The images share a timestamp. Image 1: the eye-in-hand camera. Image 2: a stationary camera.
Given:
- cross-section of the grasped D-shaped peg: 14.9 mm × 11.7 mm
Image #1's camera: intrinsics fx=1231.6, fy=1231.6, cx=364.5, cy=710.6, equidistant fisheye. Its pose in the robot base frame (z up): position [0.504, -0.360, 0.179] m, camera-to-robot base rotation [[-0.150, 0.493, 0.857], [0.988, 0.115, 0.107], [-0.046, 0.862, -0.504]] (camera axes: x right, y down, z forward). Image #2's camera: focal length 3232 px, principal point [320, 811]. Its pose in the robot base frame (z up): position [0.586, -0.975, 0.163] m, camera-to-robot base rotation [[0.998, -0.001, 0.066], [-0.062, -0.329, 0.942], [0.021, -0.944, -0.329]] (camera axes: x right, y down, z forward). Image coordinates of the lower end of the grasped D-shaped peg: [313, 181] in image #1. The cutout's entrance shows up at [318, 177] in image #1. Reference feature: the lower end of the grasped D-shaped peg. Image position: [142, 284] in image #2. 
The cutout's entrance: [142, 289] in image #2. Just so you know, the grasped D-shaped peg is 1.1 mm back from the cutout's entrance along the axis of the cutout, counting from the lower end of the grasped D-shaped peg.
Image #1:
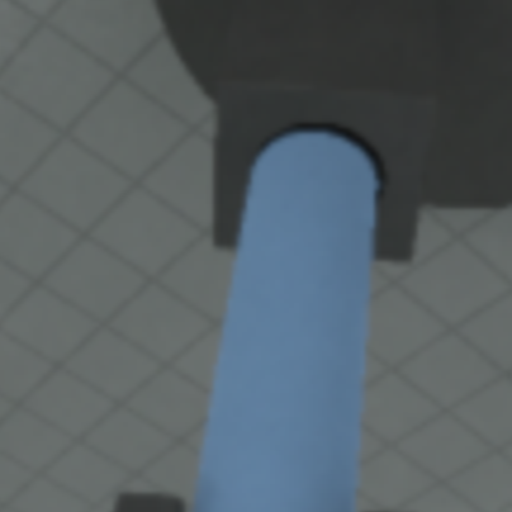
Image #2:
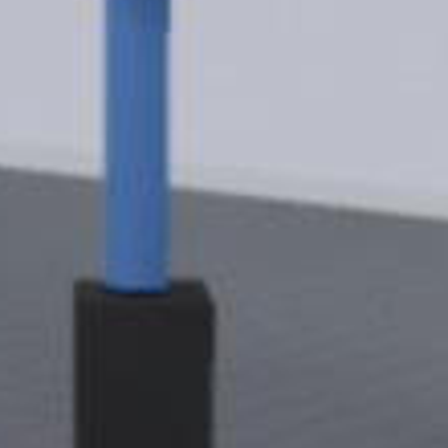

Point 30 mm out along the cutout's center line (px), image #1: [298, 340]
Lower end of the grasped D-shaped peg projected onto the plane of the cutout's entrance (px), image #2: [142, 290]
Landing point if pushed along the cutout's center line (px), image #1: [314, 176]
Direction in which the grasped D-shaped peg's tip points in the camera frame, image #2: [-0.02, 0.95, 0.33]
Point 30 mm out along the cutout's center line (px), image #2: [143, 130]
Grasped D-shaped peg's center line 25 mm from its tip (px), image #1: [297, 316]
